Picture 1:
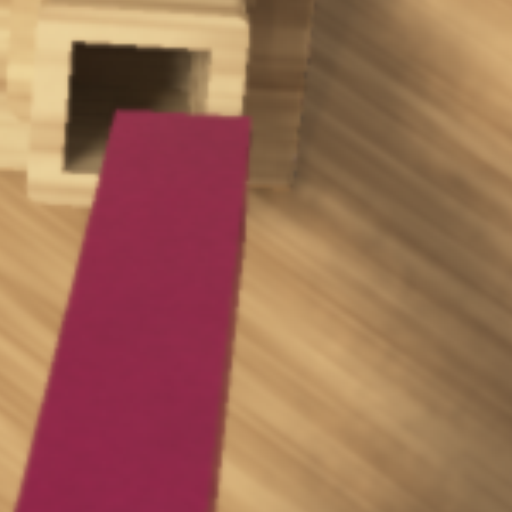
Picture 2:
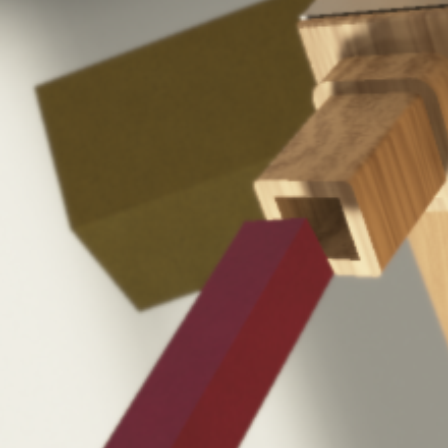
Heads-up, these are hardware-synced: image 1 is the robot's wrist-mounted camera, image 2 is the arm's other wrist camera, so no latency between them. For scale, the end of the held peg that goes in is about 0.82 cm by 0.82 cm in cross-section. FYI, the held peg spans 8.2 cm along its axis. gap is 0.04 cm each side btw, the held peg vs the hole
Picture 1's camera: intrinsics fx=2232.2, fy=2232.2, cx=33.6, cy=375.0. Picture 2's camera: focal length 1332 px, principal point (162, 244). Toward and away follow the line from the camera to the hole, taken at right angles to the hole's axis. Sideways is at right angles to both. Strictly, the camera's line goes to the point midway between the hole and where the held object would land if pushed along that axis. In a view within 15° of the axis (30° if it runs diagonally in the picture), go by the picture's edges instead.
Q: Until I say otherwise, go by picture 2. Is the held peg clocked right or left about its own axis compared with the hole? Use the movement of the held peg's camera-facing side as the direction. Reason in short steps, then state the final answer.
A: Across its tip, its midline runs from (274, 219) to (303, 273)
Matched to the hole, that would run from (276, 219) to (302, 273)
So it's rolled about 3° left
Answer: Left
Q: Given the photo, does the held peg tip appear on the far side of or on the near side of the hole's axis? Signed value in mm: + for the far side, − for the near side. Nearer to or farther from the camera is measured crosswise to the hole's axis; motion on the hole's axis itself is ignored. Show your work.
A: Picture 2: tip at (289, 246), hole at (317, 228)
Picture 1: tip at (181, 175), hole at (136, 112)
Let g be the gap along the axis, d the offset away from picture 2's camera, and s the offset to the right in picture 2
s ≈ -1.2 mm
In picture 2 it looks 3.5 mm out along the axis: 0.74 g + 0.68 d = 3.5
In picture 1 it looks 4.0 mm out along the axis: 0.34 g - 0.77 d + 0.55 s = 4.0
Solving: g = 7.3 mm, d = -2.8 mm
Answer: -2.8
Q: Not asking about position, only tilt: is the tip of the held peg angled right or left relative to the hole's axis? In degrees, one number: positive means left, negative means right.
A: 6
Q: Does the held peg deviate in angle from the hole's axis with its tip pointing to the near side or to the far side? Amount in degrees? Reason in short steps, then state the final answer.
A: Tip at (289, 246)
20 mm back along its center line: (213, 376)
If it were straight, that would be at (198, 361)
The difference has a component of 3.4 px to the far side
At about 5.54 px/mm, that's 3.4 / 5.54 = 0.6 mm
Its rear end leans asin(0.6 / 20) = 2° that way, so its tip points to the near side
Answer: Near side, 2°
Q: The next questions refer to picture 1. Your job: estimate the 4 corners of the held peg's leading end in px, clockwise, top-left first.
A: (116, 110), (251, 116), (245, 239), (113, 232)
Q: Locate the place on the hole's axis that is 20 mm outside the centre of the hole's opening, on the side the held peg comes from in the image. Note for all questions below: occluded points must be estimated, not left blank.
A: (142, 232)
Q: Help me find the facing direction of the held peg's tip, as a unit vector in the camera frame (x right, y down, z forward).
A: [0.13, -0.48, 0.87]
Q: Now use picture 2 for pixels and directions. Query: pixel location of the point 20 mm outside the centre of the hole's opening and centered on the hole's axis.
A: (232, 336)
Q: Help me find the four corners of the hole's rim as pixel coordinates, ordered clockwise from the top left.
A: (273, 196), (338, 197), (360, 260), (296, 257)
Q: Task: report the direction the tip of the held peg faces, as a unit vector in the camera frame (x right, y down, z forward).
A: [0.45, -0.67, 0.59]
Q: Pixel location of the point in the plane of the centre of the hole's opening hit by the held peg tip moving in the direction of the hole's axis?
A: (319, 209)
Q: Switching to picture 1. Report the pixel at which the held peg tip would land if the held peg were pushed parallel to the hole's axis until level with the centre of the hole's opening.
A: (177, 134)
